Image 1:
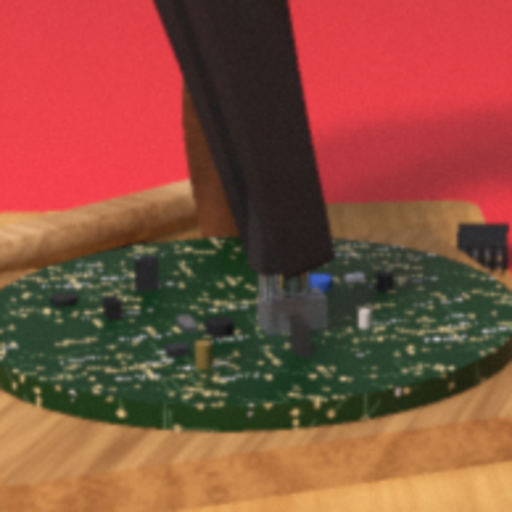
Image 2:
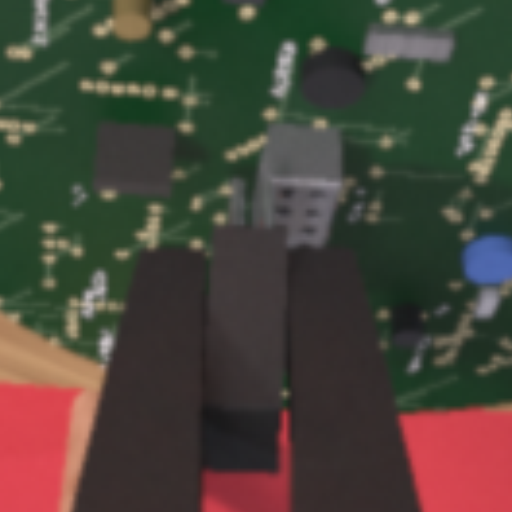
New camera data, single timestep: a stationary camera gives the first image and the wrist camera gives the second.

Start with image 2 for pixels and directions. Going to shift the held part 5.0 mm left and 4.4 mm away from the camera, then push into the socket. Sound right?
No. That move goes the wrong way. Swing the held part's back end 2° right, pivoting on its tip. Turn it 7° clockwise, as seen from its back end. Move the held part 5.0 mm right and 4.4 mm away from the camera. Then slide it straight in.
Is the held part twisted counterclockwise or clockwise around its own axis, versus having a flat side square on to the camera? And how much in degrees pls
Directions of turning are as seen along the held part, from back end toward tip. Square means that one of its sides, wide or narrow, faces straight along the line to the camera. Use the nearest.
counterclockwise, 1°
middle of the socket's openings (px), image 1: (292, 294)
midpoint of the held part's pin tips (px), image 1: (284, 296)
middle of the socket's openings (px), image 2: (296, 221)
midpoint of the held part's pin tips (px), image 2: (253, 210)
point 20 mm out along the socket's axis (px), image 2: (300, 371)
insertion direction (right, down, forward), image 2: [0.00, -0.73, 0.69]
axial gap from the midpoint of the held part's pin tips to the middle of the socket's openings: 1.5 mm
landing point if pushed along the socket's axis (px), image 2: (252, 200)
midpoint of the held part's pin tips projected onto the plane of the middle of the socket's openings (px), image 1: (284, 302)
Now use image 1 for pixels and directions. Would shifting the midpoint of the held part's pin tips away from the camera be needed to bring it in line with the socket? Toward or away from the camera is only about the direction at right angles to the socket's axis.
yes
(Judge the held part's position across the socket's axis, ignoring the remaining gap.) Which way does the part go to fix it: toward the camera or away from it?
Away from the camera, 6.4 mm.
